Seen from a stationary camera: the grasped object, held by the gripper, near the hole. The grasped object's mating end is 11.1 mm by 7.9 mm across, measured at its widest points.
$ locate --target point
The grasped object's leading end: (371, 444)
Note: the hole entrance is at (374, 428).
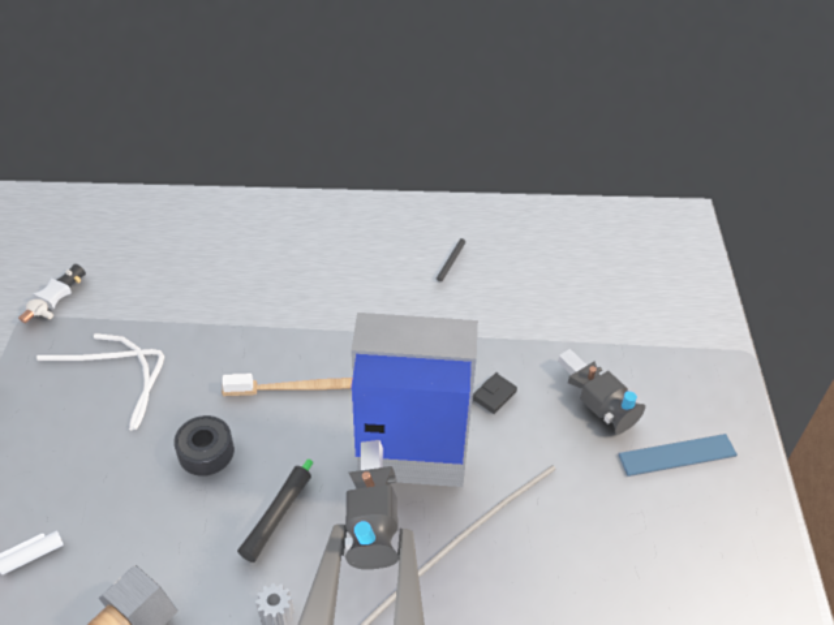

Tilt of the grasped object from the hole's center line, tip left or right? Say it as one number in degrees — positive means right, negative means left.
-6

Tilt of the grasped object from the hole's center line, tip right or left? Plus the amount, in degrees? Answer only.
Left, 6°

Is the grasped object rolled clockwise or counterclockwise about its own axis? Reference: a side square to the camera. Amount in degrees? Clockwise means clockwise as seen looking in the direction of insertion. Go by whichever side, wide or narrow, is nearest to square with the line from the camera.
Hard to tell from this view: somewhere between 3° clockwise and 26° counterclockwise. I'd look again from closer, or from another side.

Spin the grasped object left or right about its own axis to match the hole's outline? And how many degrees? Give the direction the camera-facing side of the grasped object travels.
Can't tell exactly from this view: probably between 10° left and 19° right. A closer look or another angle would help.

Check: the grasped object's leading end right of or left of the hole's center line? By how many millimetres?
Left, 0.4 mm

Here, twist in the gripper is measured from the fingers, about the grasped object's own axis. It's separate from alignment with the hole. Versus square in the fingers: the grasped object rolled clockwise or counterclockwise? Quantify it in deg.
Hard to tell from this view: probably between 3° counterclockwise and 33° counterclockwise. I'd look again from closer, or from another side.
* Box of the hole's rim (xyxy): [364, 423, 384, 433]
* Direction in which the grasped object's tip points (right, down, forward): [-0.03, -0.75, 0.67]
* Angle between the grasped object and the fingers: 9°

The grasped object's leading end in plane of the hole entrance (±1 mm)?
No
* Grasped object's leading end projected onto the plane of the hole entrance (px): (374, 424)
